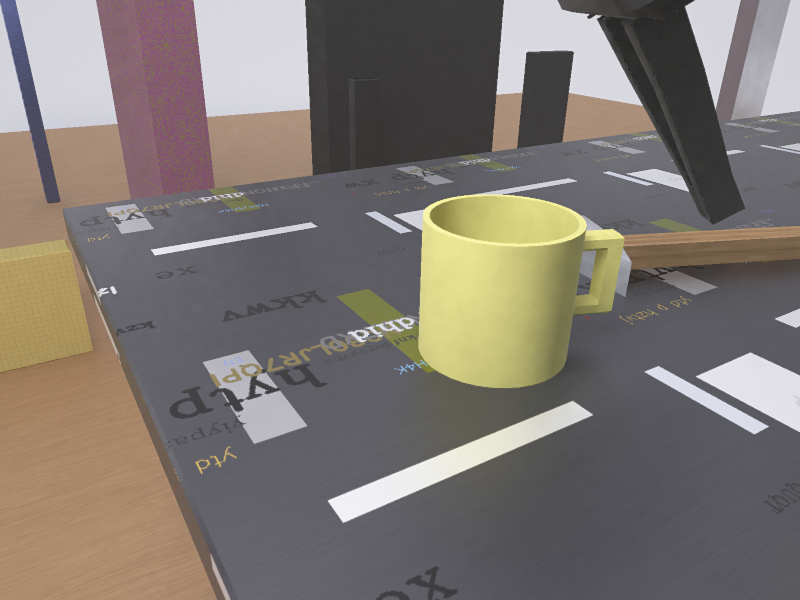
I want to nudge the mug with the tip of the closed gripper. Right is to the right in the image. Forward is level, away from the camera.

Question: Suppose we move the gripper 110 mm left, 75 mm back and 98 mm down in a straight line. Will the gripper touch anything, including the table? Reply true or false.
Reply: true
